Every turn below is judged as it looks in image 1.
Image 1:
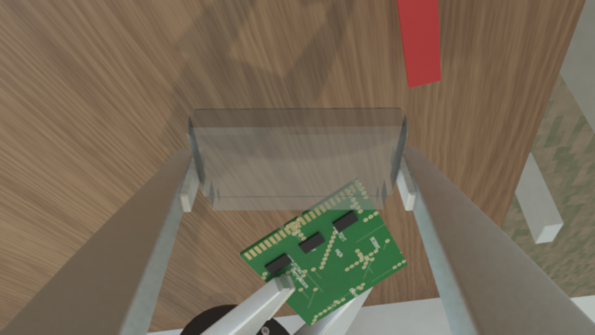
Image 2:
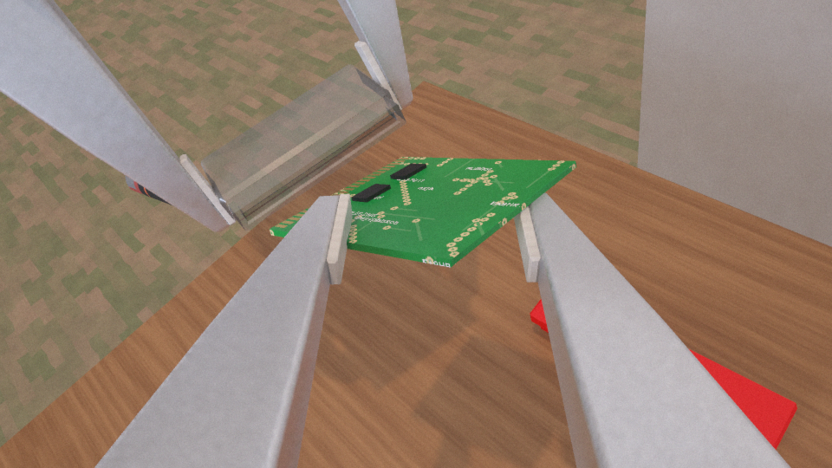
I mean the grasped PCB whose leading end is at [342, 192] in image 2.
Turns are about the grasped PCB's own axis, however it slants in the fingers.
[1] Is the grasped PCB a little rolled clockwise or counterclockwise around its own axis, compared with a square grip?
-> Clockwise

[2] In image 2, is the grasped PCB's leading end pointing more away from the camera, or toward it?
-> Away

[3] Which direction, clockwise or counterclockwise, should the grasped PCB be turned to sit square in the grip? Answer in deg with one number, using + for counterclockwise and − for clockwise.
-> 17
